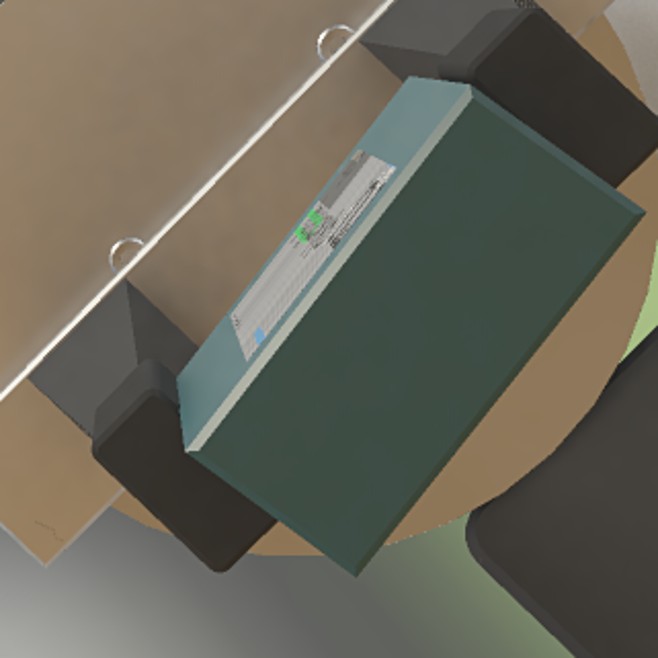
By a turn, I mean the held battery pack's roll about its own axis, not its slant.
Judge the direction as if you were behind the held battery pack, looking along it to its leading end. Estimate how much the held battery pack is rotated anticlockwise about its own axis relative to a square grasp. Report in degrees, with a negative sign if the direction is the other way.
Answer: -7
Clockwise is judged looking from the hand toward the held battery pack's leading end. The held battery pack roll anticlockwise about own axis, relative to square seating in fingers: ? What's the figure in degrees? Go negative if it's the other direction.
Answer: -7
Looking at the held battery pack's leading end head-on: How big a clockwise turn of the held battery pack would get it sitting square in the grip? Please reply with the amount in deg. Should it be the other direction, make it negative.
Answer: +7
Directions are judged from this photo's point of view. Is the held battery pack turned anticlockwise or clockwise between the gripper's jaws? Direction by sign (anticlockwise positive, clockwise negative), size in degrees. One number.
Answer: +7
